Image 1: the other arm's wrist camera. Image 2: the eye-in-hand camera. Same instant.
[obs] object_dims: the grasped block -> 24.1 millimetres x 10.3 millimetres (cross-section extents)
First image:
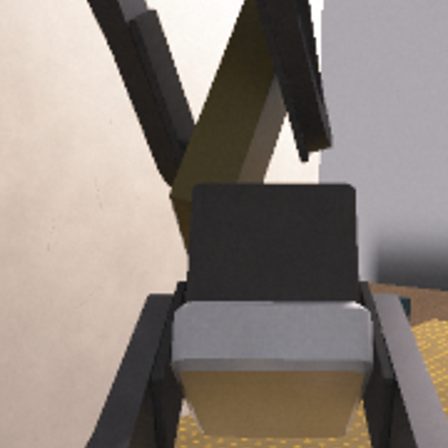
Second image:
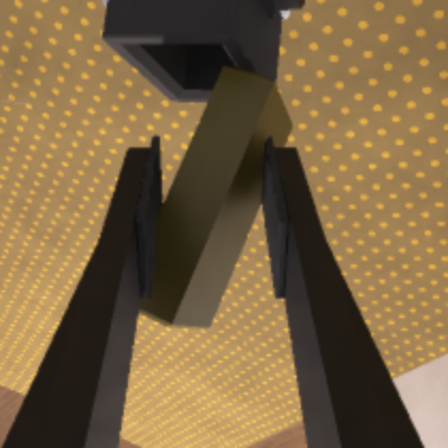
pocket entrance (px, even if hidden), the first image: (274, 242)
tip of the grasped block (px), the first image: (203, 237)
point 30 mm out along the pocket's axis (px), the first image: (275, 106)
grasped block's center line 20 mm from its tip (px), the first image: (236, 146)
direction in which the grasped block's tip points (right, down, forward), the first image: [-0.29, 0.91, -0.30]
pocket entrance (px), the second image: (197, 75)
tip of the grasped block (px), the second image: (262, 94)
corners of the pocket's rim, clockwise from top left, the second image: (131, 47), (216, 47), (251, 98), (182, 96)
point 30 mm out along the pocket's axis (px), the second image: (179, 222)
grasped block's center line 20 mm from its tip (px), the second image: (223, 185)
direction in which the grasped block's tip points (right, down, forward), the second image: [0.39, -0.91, 0.15]
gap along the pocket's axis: 3 mm
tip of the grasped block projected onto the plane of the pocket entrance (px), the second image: (263, 81)
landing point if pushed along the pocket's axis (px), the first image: (202, 250)
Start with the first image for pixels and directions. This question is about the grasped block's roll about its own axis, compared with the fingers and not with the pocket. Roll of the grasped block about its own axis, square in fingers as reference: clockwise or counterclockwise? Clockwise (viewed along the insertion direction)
counterclockwise
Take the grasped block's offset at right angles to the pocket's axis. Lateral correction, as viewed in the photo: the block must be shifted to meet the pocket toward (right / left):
Right
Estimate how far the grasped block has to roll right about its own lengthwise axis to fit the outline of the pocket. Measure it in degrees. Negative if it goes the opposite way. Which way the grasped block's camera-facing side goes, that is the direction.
-1
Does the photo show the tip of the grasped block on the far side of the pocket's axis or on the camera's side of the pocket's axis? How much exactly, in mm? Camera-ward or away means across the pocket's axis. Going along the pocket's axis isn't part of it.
4 mm to the far side
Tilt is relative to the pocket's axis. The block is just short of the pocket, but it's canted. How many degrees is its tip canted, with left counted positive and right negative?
+16°
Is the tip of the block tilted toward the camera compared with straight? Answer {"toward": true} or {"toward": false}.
{"toward": false}
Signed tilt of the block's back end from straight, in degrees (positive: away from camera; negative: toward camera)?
-5°
